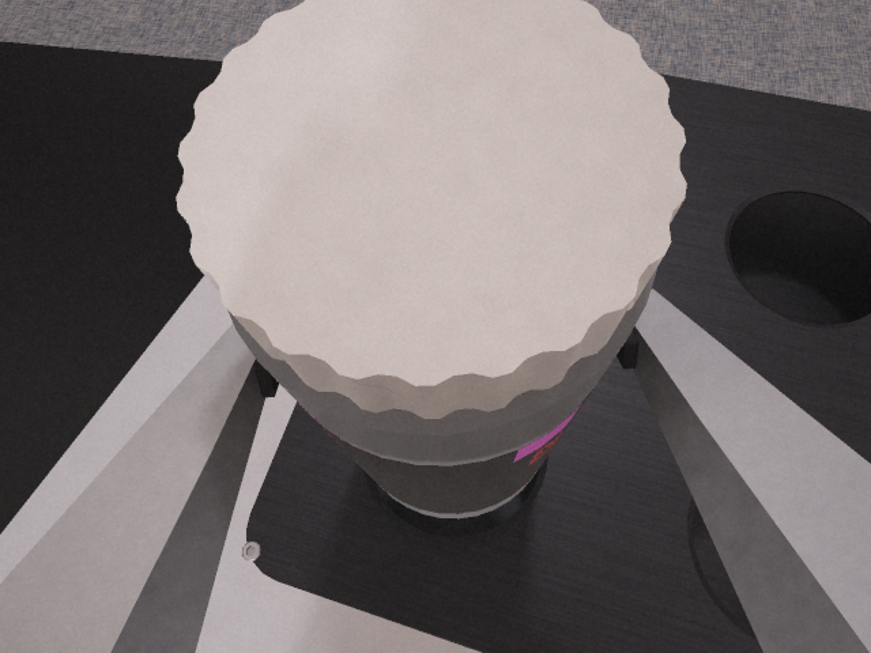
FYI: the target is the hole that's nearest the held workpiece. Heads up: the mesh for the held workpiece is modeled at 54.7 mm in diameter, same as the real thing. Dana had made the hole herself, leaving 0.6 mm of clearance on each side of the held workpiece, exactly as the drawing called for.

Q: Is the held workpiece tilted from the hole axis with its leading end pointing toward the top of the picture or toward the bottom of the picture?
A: up
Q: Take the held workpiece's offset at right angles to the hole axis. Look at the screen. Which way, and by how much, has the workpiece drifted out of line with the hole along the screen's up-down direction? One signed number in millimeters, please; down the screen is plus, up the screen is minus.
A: -1.4 mm
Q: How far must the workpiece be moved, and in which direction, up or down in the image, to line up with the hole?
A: 1.4 mm down
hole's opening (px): (454, 444)
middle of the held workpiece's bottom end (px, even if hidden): (452, 419)
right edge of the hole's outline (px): (541, 443)
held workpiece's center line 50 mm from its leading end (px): (447, 363)
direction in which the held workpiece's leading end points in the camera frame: [0.05, 0.38, 0.93]
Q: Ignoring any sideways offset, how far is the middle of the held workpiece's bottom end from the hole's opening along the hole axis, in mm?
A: Unclear when looking along the axis: roughly 21 to 42 mm. A look from the side would settle it.
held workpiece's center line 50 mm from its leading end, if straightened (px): (447, 352)
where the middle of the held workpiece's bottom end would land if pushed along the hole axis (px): (454, 440)
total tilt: 2.8 deg
